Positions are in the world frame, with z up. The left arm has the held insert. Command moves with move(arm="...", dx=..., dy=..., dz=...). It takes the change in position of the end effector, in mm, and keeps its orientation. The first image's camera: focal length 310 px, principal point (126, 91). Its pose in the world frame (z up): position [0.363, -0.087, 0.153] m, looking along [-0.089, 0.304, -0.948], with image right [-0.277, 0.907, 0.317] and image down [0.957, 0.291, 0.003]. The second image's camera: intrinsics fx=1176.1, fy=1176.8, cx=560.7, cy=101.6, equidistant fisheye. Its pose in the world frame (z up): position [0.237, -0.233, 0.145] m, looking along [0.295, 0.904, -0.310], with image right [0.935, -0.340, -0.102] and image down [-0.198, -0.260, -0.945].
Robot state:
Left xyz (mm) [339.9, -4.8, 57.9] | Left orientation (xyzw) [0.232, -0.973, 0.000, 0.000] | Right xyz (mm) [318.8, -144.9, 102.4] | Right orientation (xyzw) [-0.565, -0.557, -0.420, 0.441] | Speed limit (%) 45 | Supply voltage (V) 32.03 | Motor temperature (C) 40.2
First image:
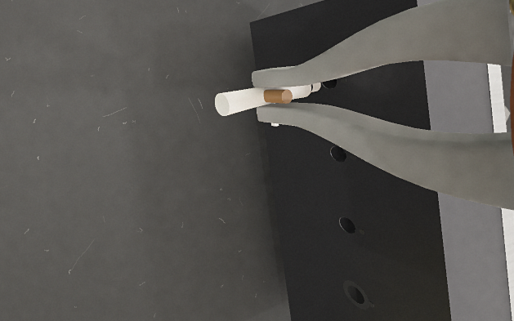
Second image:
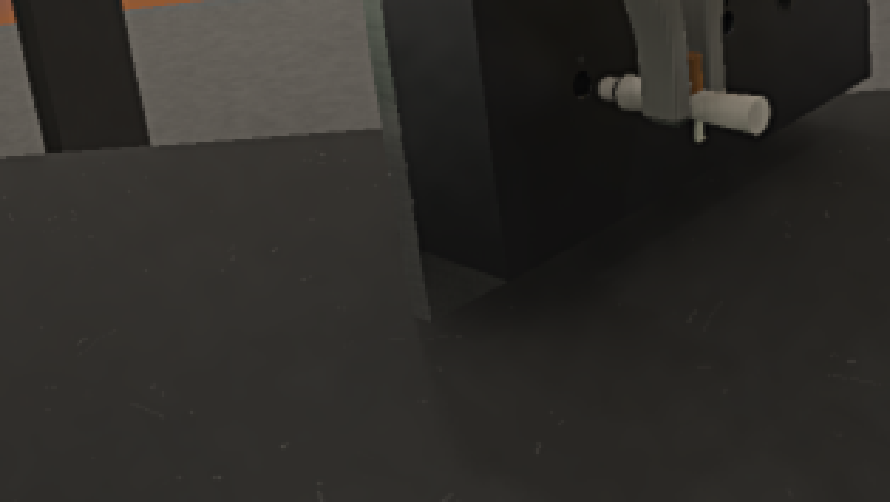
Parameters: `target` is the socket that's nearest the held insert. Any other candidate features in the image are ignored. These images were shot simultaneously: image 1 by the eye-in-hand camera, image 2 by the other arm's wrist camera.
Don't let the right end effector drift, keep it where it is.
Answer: move(arm="right", dx=0.0, dy=0.0, dz=0.0)
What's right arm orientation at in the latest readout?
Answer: [-0.565, -0.557, -0.420, 0.441]
